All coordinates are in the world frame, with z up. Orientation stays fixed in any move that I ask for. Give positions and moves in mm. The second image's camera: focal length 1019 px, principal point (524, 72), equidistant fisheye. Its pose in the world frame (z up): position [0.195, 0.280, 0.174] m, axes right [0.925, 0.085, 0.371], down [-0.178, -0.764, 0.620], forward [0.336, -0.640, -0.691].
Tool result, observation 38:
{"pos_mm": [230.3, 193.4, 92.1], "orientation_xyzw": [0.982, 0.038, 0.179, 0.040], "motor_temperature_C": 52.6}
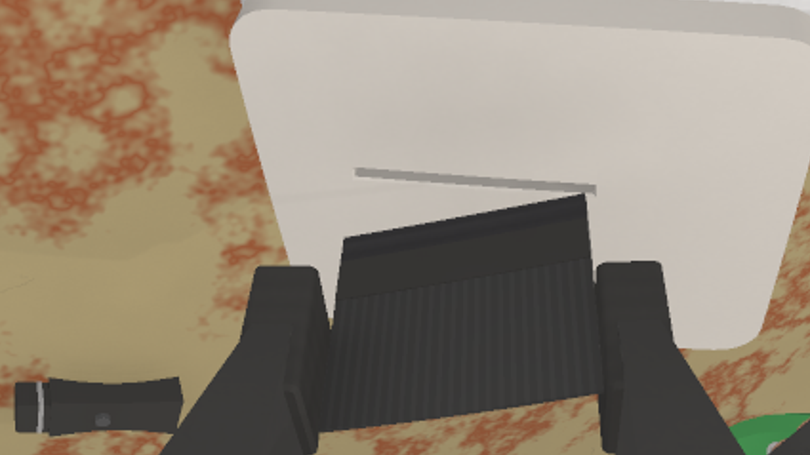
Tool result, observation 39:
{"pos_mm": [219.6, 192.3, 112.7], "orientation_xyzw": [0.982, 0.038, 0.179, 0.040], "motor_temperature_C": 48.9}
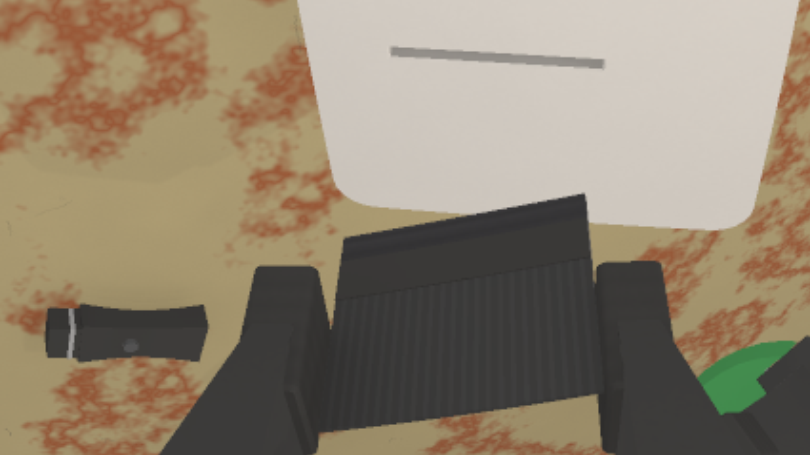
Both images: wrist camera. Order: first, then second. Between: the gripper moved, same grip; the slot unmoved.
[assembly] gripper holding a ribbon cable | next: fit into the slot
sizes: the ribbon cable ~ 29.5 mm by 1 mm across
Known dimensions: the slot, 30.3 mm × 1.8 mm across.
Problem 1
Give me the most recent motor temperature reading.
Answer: 48.9 C

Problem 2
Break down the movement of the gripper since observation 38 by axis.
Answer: [-10.7, -1.1, 20.6]
